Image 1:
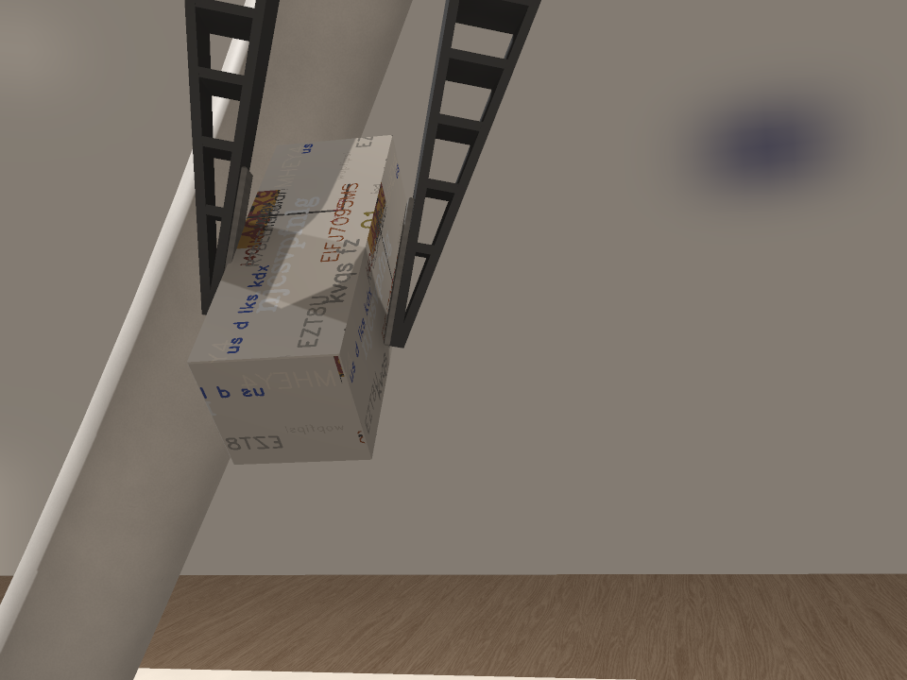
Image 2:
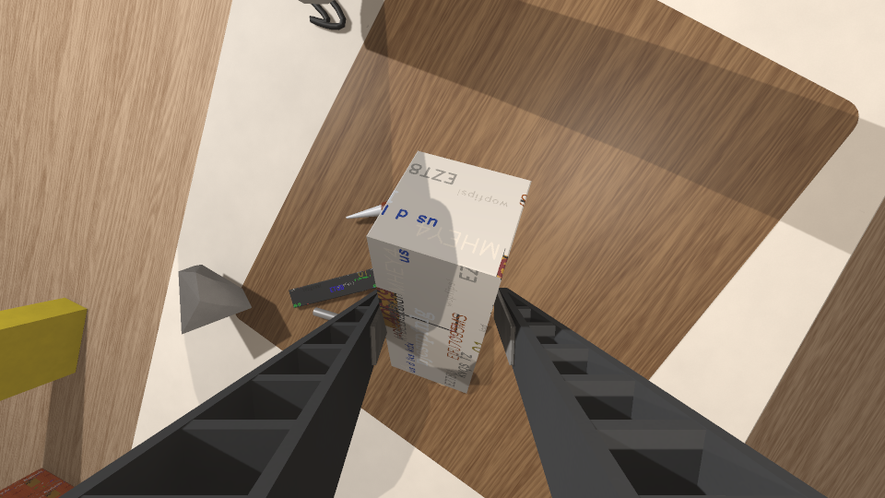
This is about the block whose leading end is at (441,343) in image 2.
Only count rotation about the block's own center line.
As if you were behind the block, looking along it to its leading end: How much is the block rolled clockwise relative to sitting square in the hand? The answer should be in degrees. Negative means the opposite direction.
19
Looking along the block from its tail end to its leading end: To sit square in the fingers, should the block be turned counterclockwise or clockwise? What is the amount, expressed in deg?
19° counterclockwise
